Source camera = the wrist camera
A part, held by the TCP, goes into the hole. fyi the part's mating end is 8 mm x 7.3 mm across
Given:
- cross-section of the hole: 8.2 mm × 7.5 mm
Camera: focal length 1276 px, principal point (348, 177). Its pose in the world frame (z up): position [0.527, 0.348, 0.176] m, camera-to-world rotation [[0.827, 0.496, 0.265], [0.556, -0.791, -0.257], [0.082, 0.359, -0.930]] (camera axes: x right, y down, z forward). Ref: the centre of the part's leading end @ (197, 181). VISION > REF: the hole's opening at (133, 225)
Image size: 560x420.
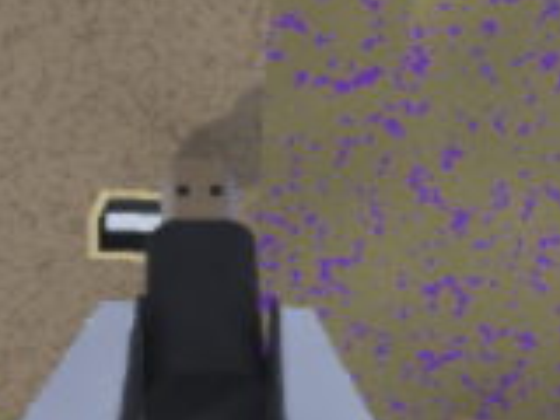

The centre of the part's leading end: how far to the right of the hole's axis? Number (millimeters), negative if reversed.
6.7

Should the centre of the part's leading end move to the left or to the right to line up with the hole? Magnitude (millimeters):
6.7 mm left

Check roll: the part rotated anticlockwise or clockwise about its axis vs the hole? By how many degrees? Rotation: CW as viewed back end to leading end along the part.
0.0°

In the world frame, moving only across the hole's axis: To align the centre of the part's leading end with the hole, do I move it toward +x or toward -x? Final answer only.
-x

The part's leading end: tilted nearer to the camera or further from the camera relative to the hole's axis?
nearer

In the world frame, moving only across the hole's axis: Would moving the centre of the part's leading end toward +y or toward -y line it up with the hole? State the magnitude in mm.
10.4 mm -y

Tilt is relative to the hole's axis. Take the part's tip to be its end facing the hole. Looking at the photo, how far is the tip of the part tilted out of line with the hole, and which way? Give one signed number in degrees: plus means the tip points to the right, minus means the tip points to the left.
-4.1°

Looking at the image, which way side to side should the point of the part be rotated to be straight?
Right

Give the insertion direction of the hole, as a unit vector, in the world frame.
[-0.08, 0.15, -0.99]

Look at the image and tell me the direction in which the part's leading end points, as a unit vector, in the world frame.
[-0.22, 0.26, -0.94]

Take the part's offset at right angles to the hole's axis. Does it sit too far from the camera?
No.
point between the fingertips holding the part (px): (205, 364)
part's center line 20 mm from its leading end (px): (202, 312)
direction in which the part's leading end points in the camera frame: [-0.11, -0.65, 0.75]
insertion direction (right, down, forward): [-0.07, -0.51, 0.86]
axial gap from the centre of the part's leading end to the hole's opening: 2.7 mm
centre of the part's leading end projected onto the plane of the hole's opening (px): (198, 169)
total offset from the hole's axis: 10.8 mm
